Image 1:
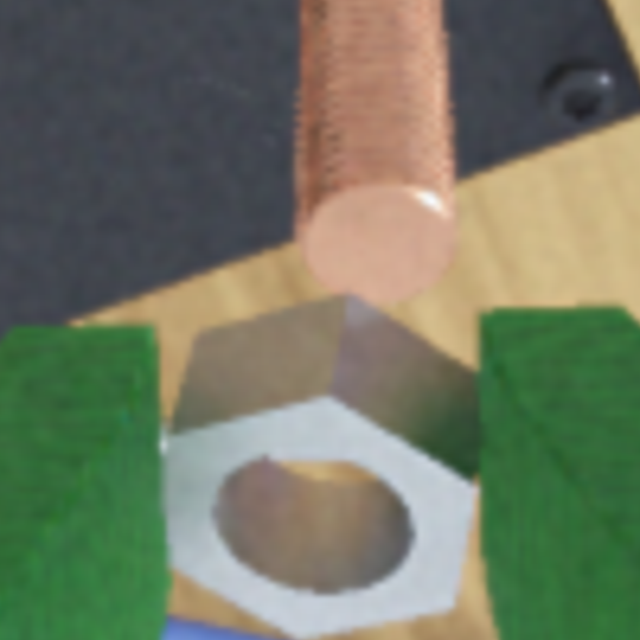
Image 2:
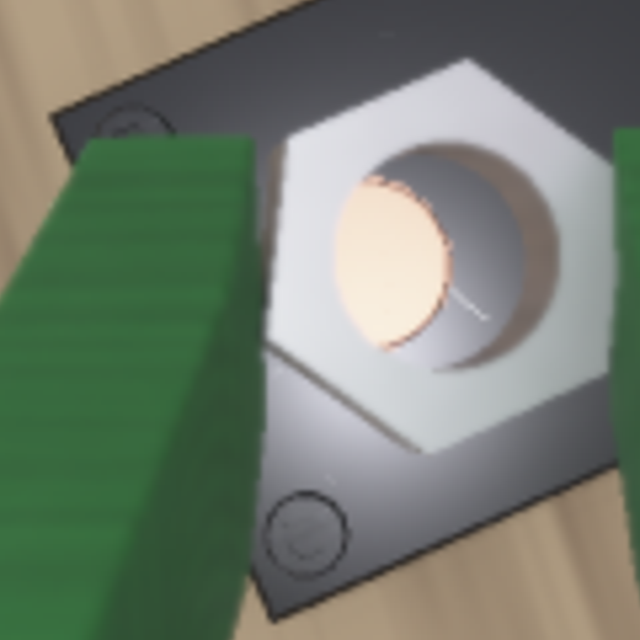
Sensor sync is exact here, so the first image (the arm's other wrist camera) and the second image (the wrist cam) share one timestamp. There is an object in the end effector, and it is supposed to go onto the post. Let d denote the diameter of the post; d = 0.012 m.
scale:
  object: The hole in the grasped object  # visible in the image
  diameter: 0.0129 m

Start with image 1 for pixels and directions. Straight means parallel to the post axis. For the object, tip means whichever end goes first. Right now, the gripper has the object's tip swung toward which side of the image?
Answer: Right
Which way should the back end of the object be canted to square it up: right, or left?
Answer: It should be canted right.
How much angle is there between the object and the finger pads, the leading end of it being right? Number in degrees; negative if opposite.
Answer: 9
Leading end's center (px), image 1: (334, 413)
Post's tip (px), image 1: (378, 246)
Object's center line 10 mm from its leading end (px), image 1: (313, 522)
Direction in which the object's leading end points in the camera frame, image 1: [0.16, -0.63, 0.76]
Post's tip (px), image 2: (364, 265)
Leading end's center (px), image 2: (420, 261)
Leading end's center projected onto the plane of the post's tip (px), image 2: (414, 271)
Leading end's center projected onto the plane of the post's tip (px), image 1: (333, 242)
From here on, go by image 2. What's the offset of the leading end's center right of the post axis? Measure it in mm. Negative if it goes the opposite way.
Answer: 3.3
